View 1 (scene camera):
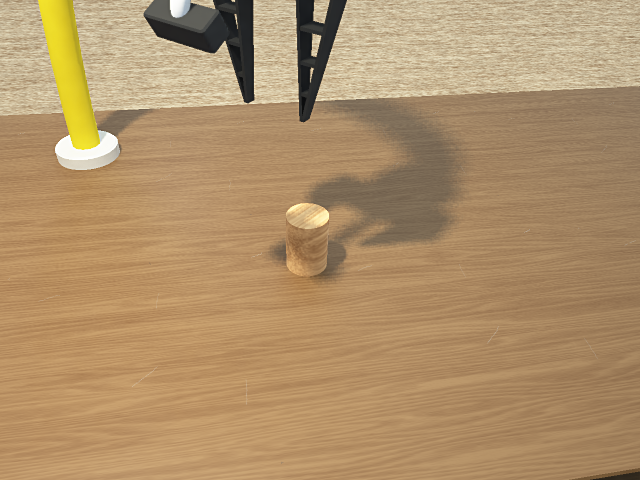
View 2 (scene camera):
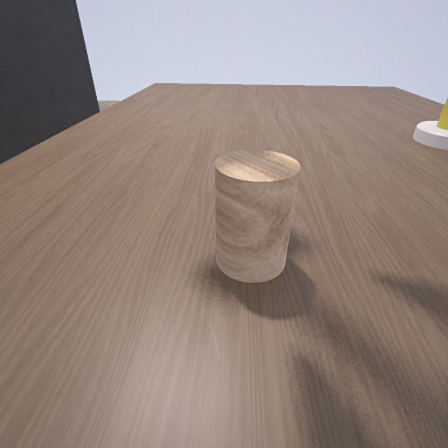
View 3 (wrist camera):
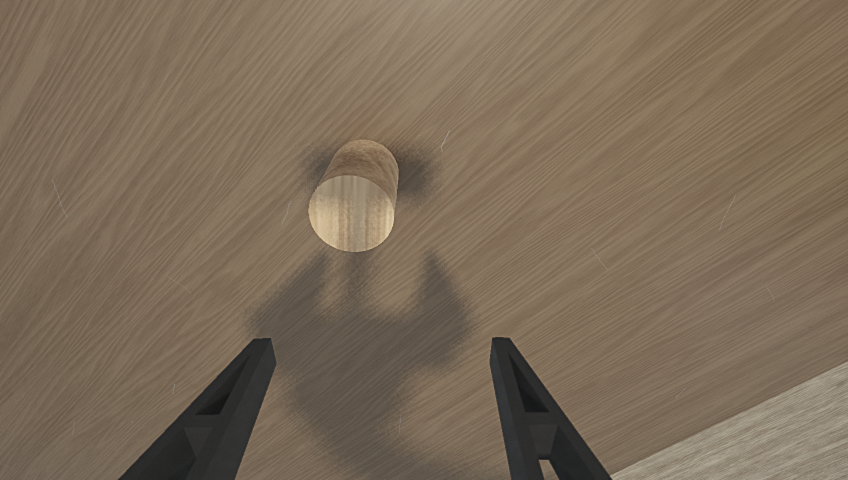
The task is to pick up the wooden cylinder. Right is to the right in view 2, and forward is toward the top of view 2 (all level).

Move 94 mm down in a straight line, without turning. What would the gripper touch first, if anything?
Nothing
